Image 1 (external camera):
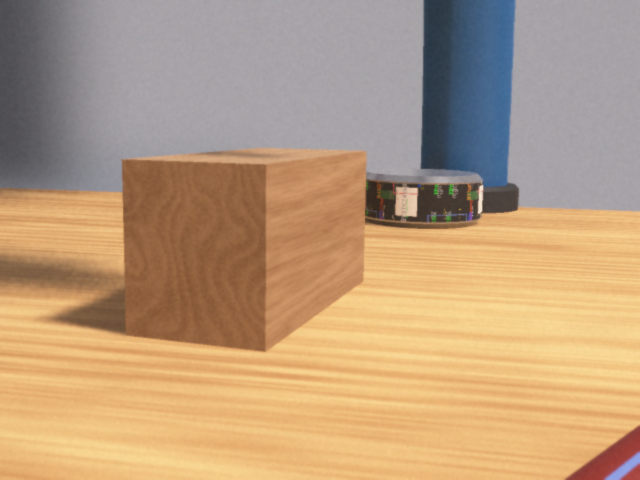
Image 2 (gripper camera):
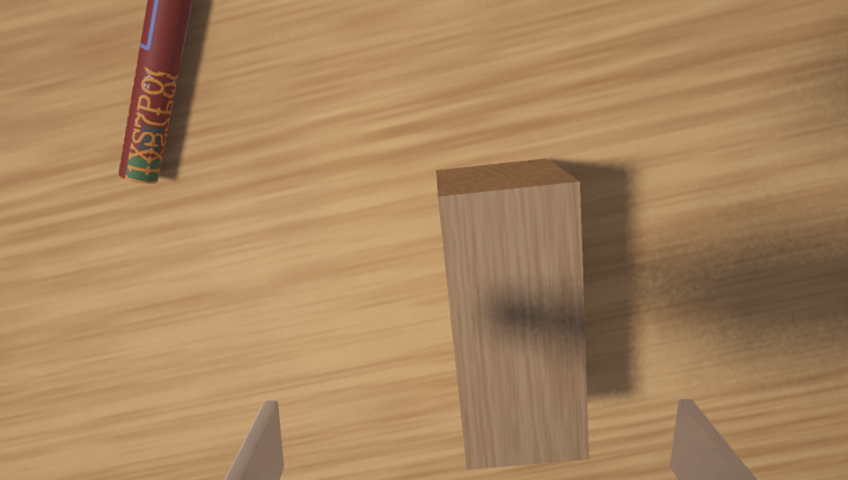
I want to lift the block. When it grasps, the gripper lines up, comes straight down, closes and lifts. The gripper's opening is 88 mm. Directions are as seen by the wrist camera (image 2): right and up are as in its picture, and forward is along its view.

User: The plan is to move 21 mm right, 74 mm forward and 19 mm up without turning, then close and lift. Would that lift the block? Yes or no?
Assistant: No
